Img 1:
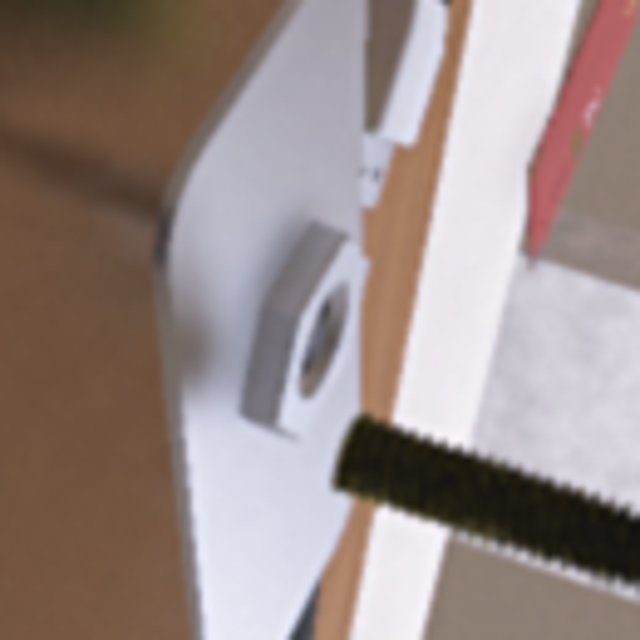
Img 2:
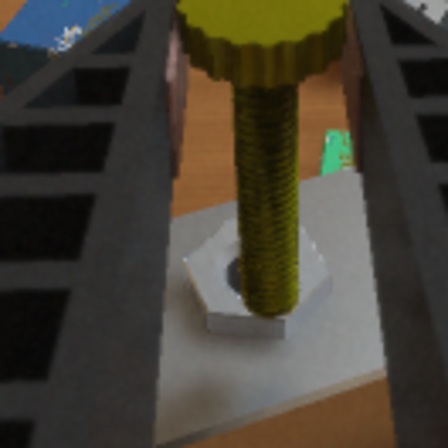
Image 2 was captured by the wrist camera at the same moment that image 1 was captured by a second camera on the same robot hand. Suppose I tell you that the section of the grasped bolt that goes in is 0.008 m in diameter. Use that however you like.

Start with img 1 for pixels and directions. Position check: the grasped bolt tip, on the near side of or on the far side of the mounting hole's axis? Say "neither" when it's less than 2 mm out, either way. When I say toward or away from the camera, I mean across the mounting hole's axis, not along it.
near side
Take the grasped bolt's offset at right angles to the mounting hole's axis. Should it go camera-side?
No.
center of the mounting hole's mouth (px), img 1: x=324, y=340
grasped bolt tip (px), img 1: x=347, y=451
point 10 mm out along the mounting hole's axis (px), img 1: x=423, y=373
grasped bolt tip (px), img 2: x=270, y=297
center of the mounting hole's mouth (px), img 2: x=256, y=266
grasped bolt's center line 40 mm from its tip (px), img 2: x=263, y=58
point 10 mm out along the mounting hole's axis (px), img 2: x=254, y=217
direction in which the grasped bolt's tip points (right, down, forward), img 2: [0.02, 0.82, 0.57]
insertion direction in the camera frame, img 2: [0.02, 0.82, 0.57]
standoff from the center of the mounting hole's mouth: 8 mm
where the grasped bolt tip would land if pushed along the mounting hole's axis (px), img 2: x=271, y=336
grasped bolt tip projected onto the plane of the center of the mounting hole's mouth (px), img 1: x=267, y=423
